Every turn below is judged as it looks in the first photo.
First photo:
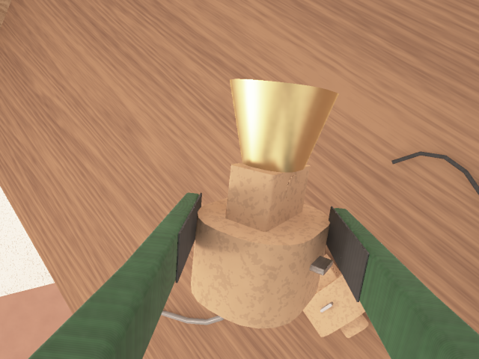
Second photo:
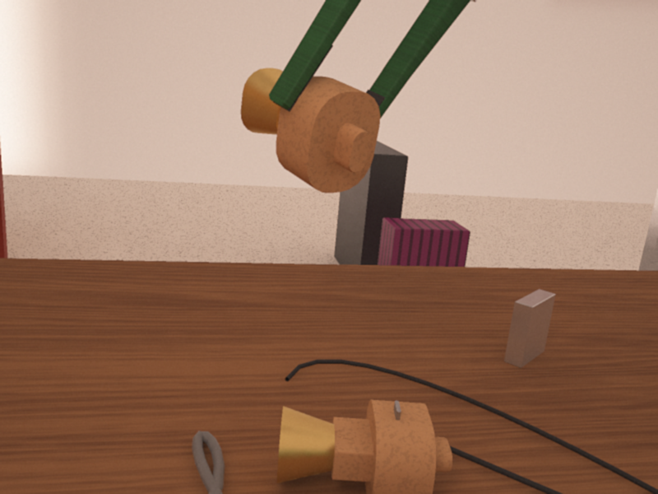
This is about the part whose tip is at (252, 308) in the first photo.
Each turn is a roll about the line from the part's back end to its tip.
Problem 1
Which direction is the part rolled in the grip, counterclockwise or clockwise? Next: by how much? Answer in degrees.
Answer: clockwise, 32°

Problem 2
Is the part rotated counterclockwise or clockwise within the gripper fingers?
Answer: clockwise
